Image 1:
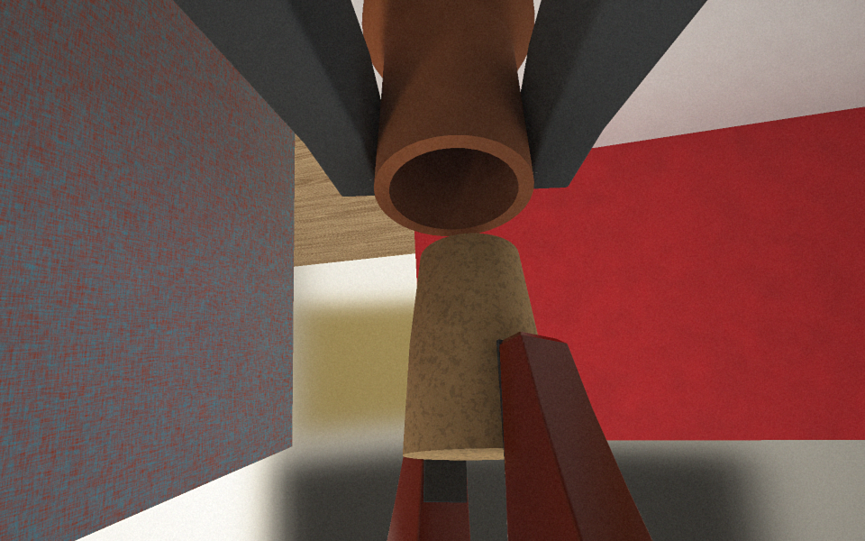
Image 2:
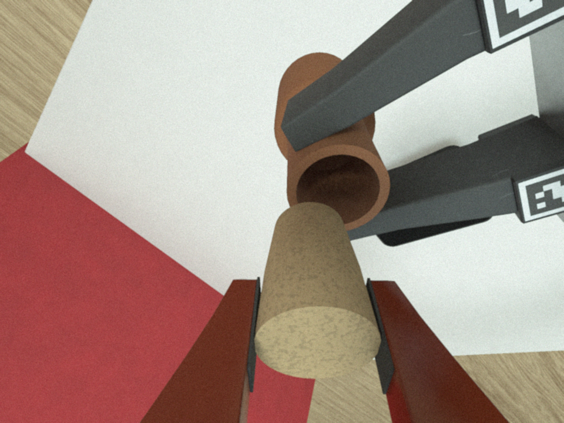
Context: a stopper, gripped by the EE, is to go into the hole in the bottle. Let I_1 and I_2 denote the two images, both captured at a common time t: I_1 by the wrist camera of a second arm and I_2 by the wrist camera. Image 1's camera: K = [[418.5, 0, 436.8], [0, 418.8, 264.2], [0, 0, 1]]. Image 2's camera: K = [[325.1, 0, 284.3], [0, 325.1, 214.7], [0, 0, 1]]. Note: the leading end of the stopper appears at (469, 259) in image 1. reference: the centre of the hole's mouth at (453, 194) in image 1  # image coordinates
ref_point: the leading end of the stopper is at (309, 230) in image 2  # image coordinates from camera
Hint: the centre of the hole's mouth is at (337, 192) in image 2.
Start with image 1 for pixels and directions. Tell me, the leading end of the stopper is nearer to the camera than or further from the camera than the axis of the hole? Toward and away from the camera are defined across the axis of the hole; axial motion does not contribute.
Further

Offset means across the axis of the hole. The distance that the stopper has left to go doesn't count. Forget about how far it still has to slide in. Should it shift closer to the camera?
Yes

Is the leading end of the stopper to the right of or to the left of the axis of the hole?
Right

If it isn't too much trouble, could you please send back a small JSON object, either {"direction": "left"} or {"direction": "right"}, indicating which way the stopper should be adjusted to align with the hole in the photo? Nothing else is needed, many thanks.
{"direction": "left"}
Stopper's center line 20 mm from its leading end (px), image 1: (474, 353)
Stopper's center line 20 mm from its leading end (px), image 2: (312, 282)
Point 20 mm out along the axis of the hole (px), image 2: (346, 235)
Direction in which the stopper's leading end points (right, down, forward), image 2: [0.02, -0.59, 0.81]
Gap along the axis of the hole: 8.3 mm
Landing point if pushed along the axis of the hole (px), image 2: (308, 214)
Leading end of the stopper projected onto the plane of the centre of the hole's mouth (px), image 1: (467, 226)
